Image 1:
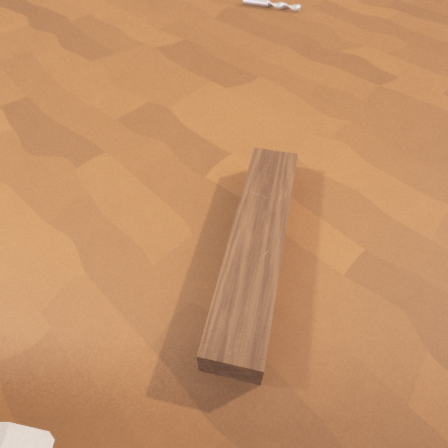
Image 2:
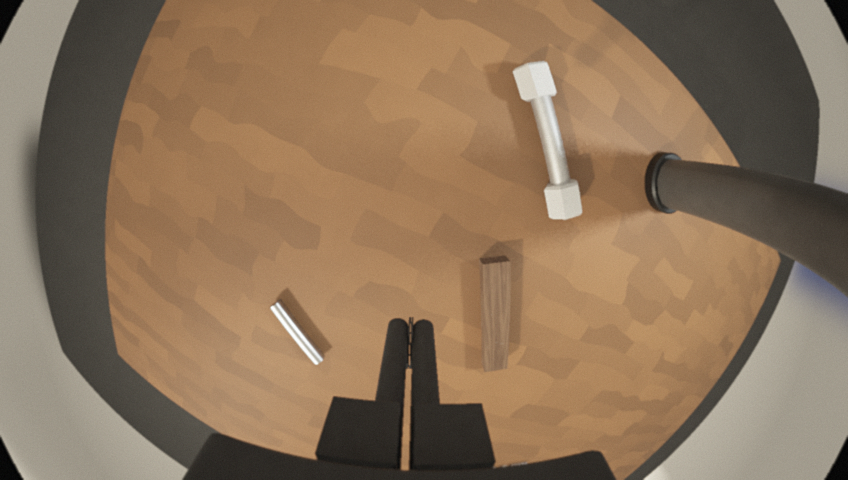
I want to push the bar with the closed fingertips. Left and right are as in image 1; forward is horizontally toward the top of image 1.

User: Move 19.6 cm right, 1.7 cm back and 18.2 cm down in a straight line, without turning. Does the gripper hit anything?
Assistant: No
